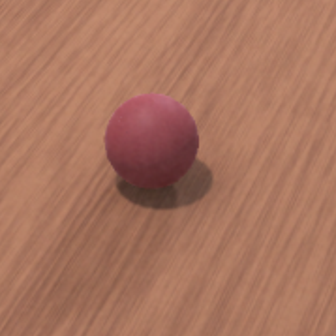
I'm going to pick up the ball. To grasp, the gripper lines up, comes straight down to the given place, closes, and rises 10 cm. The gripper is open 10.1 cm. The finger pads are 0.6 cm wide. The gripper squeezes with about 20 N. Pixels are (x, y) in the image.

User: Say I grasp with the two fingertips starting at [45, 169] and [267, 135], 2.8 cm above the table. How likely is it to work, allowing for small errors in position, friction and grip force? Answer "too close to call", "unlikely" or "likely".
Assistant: unlikely
